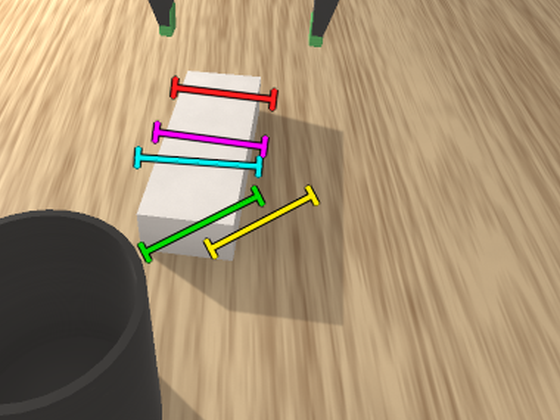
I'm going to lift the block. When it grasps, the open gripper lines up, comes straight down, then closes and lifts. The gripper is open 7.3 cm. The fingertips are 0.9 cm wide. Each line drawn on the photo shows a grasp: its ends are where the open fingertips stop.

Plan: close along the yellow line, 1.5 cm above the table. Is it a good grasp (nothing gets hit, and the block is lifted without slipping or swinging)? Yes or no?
No
